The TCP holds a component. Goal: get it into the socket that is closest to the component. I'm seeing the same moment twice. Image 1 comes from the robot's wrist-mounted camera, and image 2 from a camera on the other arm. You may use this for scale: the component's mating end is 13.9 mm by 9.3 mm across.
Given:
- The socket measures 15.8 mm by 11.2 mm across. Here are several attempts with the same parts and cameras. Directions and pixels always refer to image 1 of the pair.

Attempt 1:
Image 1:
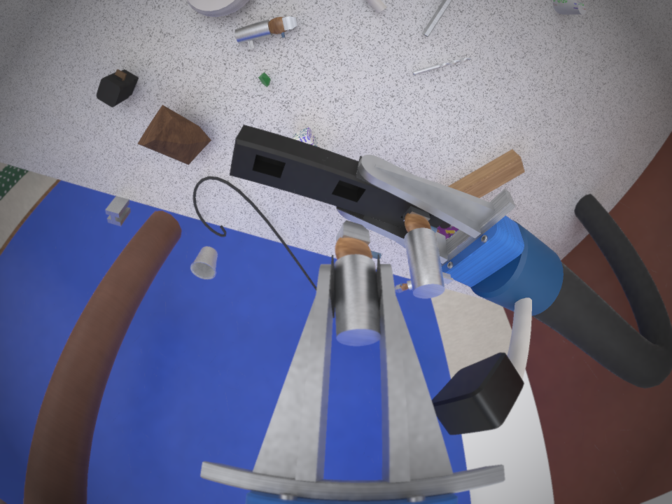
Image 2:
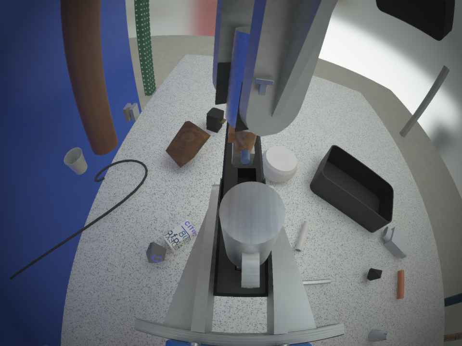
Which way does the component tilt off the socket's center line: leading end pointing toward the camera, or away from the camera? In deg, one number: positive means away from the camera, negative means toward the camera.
7

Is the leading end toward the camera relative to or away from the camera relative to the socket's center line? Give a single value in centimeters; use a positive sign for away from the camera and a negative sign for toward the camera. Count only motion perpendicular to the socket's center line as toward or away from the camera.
0.49

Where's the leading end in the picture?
[351, 226]

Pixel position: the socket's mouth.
[348, 191]

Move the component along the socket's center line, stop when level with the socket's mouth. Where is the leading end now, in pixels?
[351, 198]

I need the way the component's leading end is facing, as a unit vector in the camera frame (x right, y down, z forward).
[-0.01, -0.75, 0.66]

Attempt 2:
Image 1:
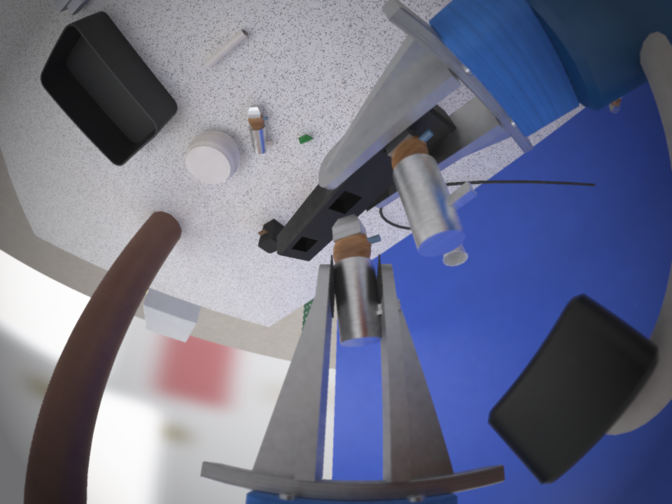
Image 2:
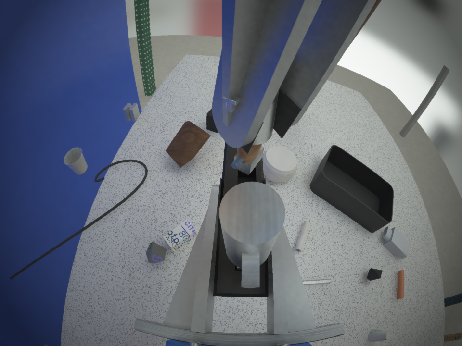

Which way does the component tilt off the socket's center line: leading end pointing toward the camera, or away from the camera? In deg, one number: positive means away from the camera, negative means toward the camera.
2

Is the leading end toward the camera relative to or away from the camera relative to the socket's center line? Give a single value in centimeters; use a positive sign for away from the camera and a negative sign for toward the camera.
-0.07

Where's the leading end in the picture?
[348, 219]

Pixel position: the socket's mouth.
[344, 203]

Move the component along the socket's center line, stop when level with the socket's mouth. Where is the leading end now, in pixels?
[345, 202]

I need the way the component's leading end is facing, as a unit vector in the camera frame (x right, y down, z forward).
[-0.07, -0.85, 0.51]

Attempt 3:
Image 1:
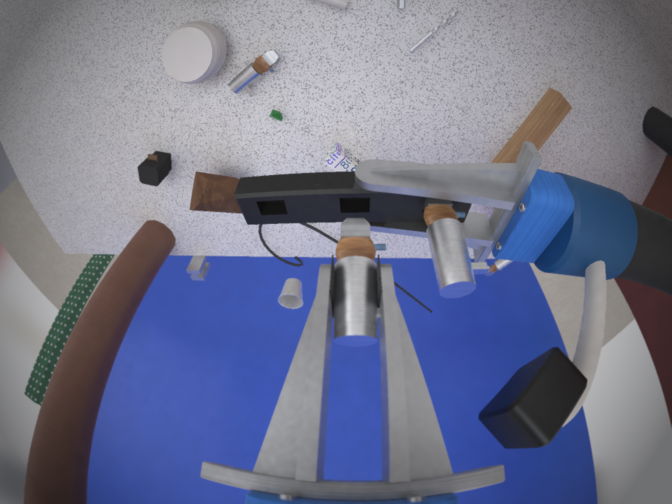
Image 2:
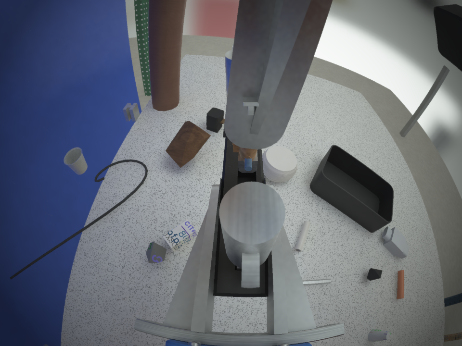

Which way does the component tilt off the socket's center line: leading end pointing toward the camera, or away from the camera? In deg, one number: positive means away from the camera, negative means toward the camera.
0

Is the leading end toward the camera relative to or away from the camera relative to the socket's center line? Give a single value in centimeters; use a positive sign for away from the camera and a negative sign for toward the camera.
0.00

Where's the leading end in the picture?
[355, 221]

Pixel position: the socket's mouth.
[354, 205]

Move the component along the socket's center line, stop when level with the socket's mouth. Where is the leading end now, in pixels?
[354, 205]

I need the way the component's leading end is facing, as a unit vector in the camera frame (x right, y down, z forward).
[0.03, -0.82, 0.57]

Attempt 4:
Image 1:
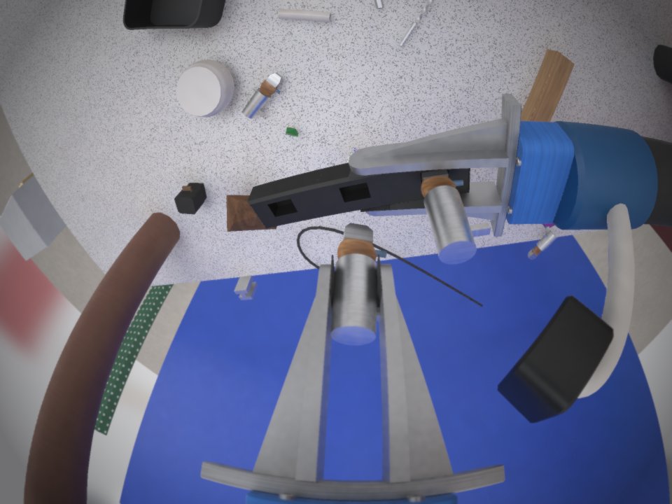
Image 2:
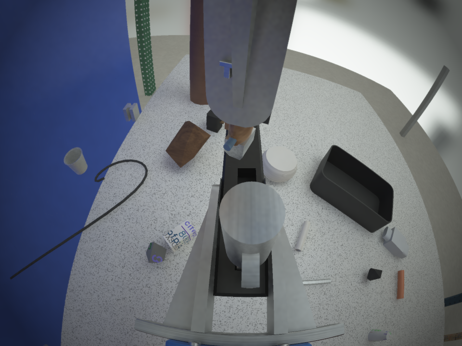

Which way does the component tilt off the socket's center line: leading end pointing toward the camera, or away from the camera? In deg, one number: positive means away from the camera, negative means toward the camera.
6

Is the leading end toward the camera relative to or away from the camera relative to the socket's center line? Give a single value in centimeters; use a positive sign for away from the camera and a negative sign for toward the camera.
0.46

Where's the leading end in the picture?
[357, 228]

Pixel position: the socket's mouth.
[355, 192]

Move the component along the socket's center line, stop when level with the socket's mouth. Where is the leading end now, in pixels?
[357, 198]

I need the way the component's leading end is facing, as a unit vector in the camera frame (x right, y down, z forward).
[0.08, -0.72, 0.69]

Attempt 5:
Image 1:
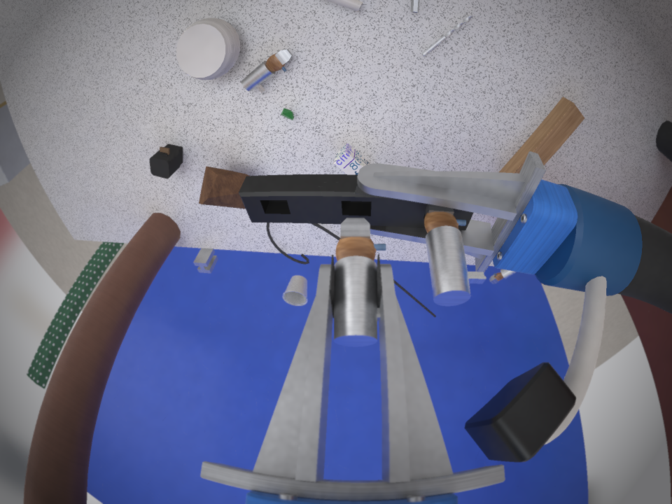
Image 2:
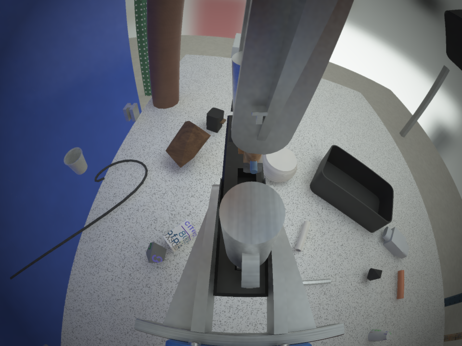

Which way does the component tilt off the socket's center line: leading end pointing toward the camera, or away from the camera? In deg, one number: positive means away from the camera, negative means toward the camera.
0

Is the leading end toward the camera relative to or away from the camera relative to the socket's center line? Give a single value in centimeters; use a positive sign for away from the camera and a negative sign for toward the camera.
-0.24

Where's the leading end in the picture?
[355, 221]

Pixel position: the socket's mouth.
[356, 208]

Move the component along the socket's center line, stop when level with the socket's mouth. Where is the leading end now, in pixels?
[356, 205]

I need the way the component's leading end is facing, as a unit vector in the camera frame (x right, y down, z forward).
[0.03, -0.82, 0.57]
